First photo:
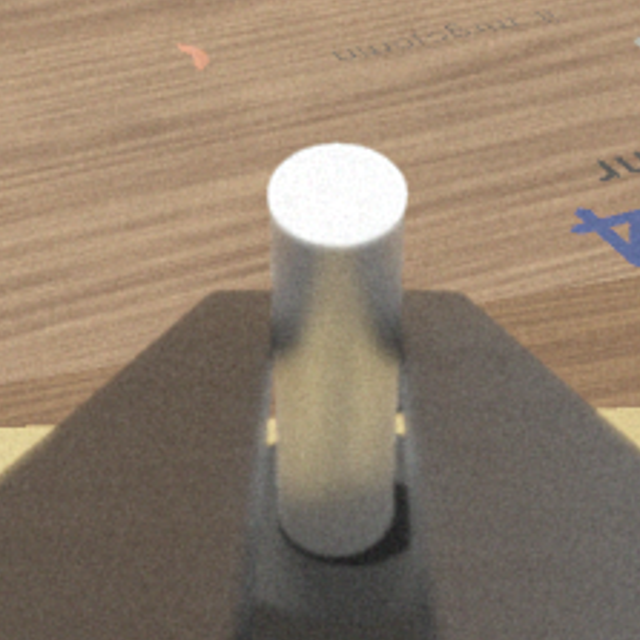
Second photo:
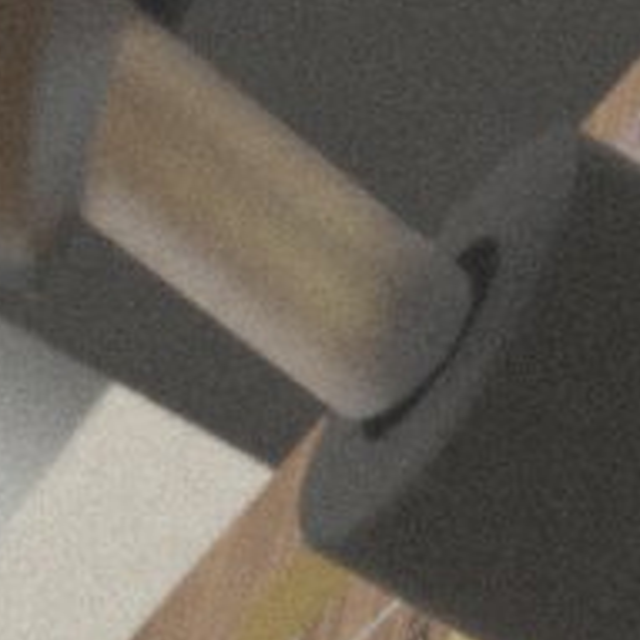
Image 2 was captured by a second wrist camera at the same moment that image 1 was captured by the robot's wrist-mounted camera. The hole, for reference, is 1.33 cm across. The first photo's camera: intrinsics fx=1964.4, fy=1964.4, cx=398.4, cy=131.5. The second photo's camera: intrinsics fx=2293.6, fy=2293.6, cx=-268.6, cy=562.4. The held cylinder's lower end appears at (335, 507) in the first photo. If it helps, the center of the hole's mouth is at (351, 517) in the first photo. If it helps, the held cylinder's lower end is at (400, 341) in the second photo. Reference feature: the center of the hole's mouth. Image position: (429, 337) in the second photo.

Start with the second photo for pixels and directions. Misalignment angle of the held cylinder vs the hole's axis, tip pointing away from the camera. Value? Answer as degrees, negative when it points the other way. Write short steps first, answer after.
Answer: If it were straight, the held cylinder would be seen about 76° from end-on
It's seen about 63° from end-on
Its rear end leans 76 - 63 = 13° towards the camera, so its tip points away from the camera
Answer: +13
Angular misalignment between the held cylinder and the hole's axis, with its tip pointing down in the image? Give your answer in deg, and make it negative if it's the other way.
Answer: +8
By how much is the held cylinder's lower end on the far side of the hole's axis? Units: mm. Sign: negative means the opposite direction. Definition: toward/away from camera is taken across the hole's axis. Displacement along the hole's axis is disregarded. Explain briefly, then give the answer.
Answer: The second photo: tip at (400, 341), hole at (429, 337)
The first photo: tip at (335, 507), hole at (351, 517)
Let g be the gap along the axis, d the offset away from the second photo's camera, and s the offset downward in the second photo
s ≈ 1.0 mm
In the second photo it looks 1.2 mm out along the axis: 0.97 g + 0.24 d = 1.2
In the first photo it looks -1.4 mm across the axis (right is positive): 0.47 d - 0.88 s = -1.4
Solving: g = 1.5 mm, d = -1.1 mm
Answer: -1.1
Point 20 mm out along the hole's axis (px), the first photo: (352, 329)
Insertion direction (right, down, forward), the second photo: [0.87, 0.48, 0.04]
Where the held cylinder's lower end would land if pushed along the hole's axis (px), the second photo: (424, 355)
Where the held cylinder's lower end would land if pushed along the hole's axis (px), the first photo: (335, 520)
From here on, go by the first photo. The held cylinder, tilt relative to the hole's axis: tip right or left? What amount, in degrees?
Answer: 0 degrees
